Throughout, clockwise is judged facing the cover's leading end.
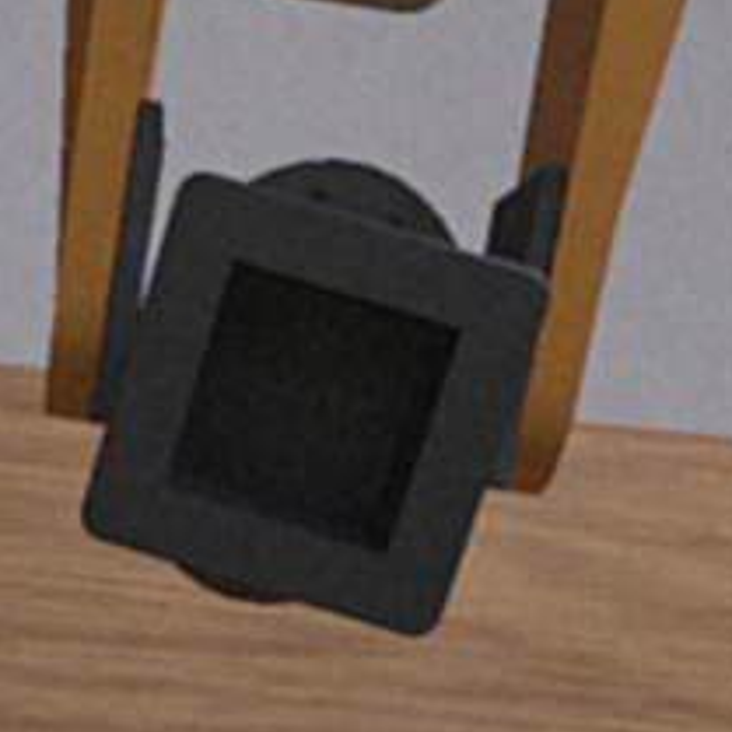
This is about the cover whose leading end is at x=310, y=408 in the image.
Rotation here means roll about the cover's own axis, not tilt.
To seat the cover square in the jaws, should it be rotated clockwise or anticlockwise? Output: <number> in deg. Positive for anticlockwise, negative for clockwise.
+8
